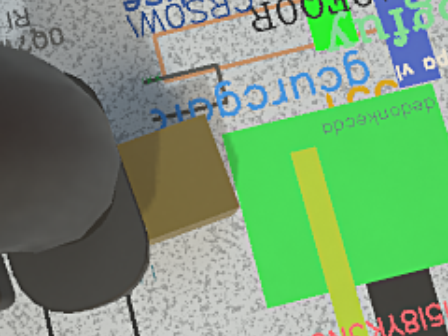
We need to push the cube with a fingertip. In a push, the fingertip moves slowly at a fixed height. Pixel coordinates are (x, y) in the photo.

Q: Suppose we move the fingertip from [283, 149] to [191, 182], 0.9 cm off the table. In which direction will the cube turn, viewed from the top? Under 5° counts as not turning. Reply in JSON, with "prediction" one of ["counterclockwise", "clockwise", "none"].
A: {"prediction": "none"}
